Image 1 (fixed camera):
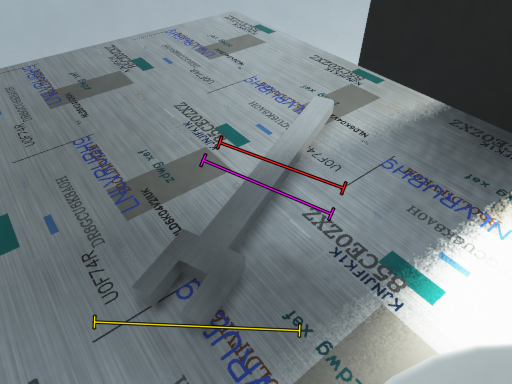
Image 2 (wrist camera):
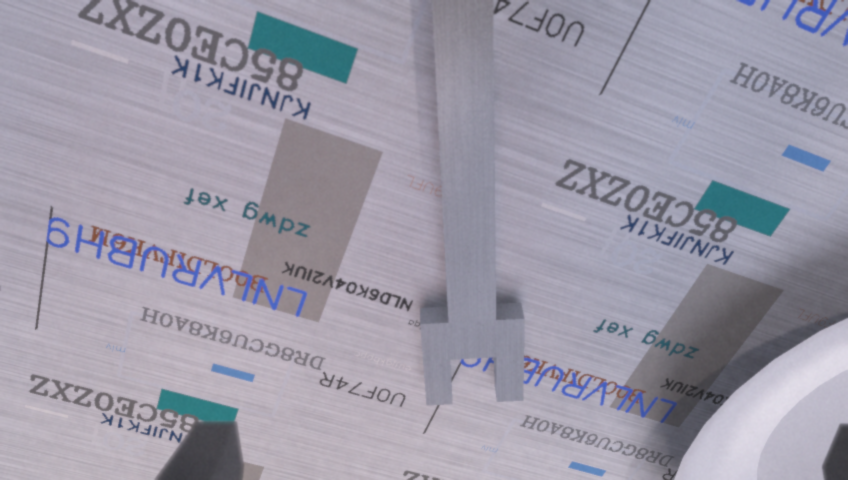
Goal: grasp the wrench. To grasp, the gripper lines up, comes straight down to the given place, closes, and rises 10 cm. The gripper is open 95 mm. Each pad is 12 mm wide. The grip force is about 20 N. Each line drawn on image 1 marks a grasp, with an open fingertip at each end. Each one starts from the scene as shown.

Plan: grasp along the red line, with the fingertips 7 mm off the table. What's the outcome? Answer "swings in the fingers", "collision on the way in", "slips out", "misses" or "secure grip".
secure grip

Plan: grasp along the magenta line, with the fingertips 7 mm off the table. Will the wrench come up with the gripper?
Yes
